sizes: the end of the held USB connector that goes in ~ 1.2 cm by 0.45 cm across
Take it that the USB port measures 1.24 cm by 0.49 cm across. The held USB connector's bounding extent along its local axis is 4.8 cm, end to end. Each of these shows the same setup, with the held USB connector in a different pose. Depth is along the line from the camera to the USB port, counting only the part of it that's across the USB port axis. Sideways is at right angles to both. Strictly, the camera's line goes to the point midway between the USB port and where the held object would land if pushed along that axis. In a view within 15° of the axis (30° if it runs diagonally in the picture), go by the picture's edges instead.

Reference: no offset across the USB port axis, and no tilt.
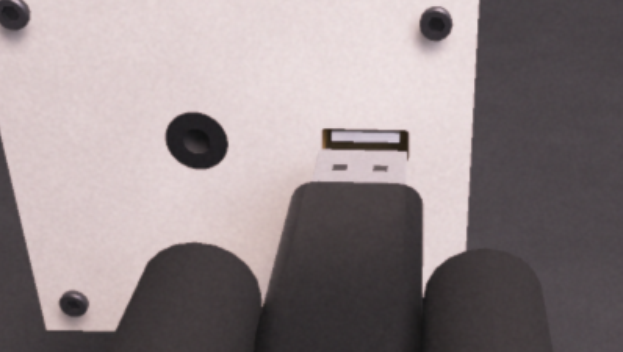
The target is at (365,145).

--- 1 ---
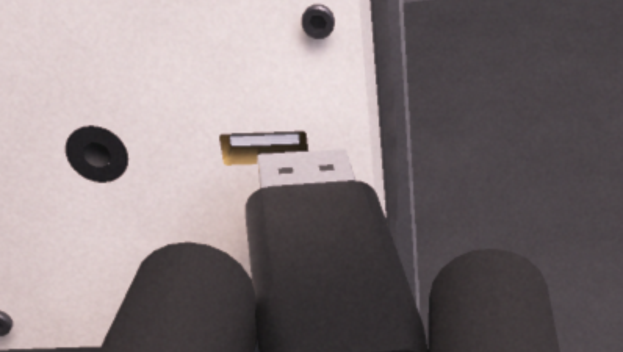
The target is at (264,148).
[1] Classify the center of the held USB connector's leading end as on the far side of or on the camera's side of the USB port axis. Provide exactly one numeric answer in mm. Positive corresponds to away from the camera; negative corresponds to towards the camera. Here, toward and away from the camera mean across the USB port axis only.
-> -2.3
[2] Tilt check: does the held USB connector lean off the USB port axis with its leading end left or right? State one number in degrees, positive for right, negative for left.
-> -11
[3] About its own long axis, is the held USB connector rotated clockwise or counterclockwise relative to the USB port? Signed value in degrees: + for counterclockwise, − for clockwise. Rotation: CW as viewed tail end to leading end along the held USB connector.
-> -4
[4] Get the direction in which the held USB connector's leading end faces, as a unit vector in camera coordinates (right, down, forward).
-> [-0.21, -0.54, 0.82]

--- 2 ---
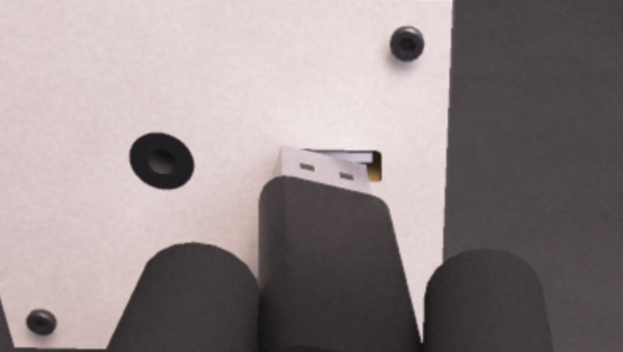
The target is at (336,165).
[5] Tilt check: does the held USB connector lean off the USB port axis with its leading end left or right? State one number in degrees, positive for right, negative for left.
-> -8
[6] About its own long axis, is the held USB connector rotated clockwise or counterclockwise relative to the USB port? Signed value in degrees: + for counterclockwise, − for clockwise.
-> -17
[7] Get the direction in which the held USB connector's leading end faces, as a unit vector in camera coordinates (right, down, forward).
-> [-0.15, -0.53, 0.83]

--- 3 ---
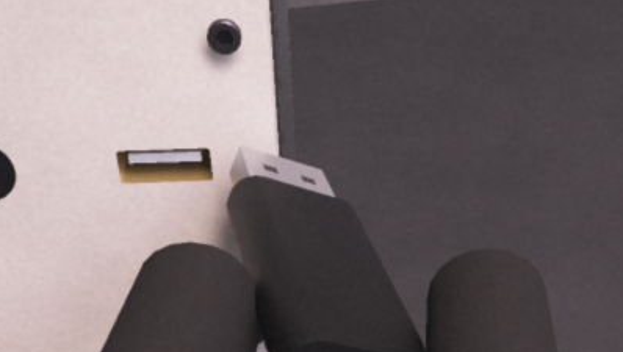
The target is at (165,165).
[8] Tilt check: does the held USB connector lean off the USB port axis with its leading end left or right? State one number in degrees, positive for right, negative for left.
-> -9
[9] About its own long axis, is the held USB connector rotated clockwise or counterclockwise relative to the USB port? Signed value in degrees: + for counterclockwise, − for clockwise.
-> -24
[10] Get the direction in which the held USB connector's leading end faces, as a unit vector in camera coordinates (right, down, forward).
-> [-0.30, -0.52, 0.80]

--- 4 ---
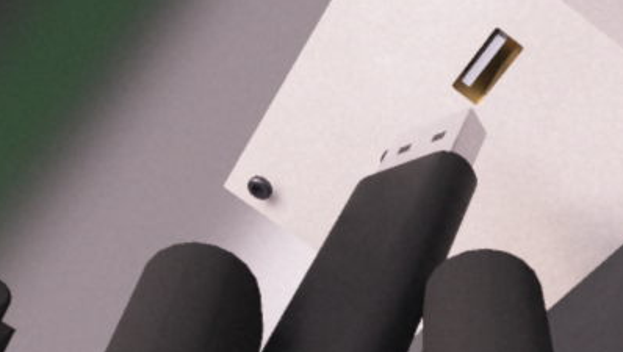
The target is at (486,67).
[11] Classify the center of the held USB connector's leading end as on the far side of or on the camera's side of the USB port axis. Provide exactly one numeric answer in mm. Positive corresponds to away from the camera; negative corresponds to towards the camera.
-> 2.2
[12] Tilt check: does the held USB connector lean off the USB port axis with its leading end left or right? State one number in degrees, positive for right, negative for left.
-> -3
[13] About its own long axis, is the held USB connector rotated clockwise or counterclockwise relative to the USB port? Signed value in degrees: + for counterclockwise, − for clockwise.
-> -28
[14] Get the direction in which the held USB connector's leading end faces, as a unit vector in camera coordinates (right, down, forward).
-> [0.27, -0.65, 0.71]
